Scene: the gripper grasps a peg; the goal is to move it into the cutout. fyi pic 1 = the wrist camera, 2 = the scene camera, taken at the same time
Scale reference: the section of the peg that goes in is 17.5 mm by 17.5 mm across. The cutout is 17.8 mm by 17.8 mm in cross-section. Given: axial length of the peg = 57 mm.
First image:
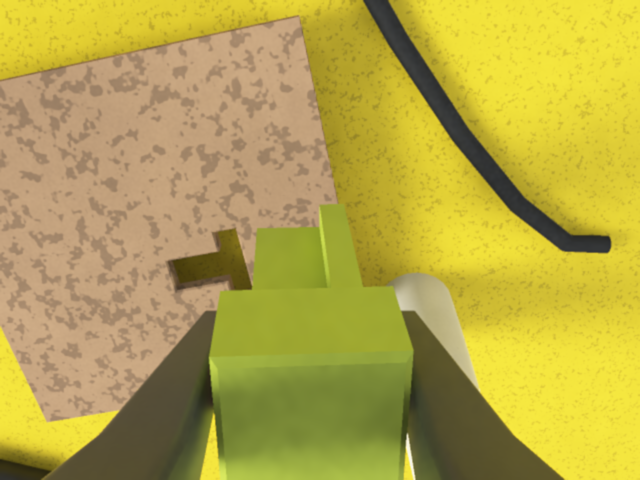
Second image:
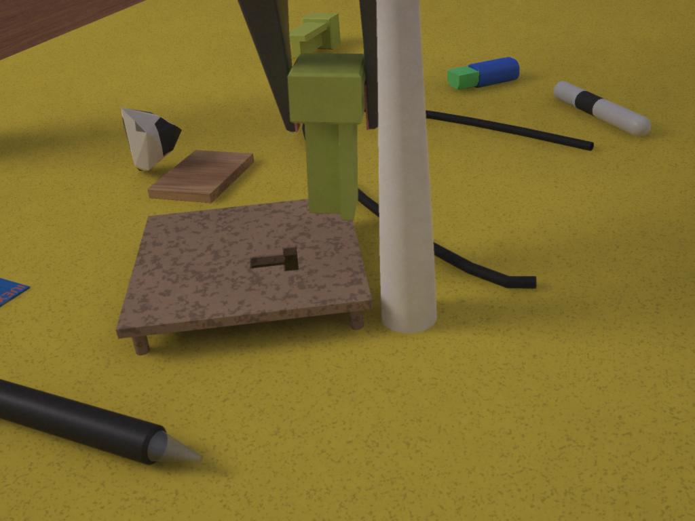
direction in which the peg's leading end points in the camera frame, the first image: [-0.05, -0.43, 0.90]
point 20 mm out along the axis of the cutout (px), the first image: (193, 314)
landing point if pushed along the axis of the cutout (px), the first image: (302, 216)
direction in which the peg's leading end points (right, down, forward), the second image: [0.02, 0.85, 0.52]
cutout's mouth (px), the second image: (274, 259)
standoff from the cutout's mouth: 14.2 mm
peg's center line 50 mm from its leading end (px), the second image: (329, 81)

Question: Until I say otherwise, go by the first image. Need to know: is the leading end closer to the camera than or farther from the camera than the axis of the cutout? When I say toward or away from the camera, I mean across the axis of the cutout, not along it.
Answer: closer

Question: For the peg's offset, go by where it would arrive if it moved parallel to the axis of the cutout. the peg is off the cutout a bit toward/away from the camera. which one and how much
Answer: toward, 18.2 mm

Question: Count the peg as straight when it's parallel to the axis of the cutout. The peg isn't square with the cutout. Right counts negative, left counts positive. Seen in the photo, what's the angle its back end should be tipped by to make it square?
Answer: 3°

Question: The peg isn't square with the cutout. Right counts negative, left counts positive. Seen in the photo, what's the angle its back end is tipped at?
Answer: -3°
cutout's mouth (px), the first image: (208, 269)
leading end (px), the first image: (300, 243)

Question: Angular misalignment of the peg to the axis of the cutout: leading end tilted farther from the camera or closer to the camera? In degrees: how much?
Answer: 0°
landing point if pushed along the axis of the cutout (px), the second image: (336, 241)
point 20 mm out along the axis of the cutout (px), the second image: (267, 212)
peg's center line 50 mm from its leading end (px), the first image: (310, 403)
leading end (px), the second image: (333, 209)

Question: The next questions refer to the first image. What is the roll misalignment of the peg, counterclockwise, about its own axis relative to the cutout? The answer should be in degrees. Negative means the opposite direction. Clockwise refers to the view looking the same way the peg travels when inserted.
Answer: -12

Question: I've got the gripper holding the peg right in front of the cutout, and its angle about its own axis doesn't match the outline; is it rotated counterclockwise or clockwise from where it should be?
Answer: It's rotated 12° clockwise from where it should be.

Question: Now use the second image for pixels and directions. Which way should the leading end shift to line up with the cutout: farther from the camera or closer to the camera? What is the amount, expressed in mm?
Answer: closer, 8.7 mm

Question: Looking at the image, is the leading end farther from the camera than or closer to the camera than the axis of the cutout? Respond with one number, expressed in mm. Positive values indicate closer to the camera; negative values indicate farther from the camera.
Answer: -8.7
